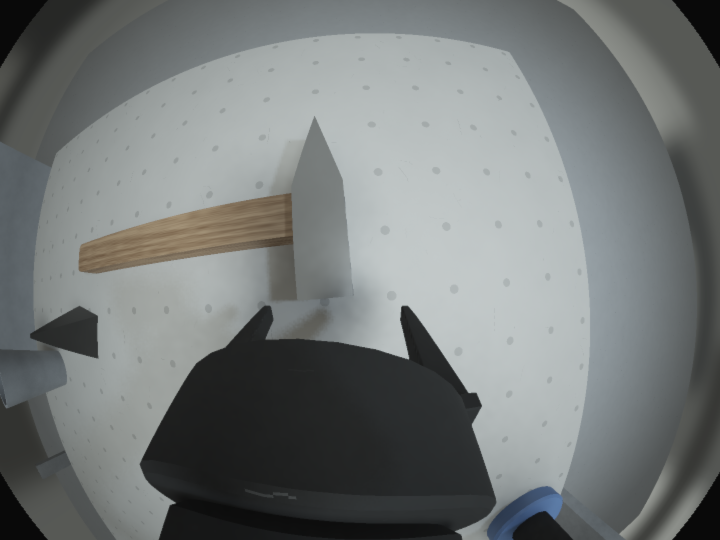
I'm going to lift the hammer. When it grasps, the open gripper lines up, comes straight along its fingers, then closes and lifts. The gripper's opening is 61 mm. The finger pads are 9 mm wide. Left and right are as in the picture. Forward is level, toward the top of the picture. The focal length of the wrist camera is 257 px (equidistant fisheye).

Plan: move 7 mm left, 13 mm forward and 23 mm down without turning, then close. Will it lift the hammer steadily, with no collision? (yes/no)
no

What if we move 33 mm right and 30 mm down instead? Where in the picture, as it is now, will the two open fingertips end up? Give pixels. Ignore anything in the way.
(344, 310) and (446, 307)

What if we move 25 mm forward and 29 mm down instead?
(288, 266) and (391, 265)

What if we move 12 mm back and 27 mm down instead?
(287, 329) and (392, 329)

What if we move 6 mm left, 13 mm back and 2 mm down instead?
(262, 337) and (387, 339)

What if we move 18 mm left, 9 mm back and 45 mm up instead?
(185, 344) and (366, 355)

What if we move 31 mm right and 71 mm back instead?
(338, 446) and (452, 438)

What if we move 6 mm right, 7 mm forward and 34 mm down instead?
(300, 298) and (401, 297)
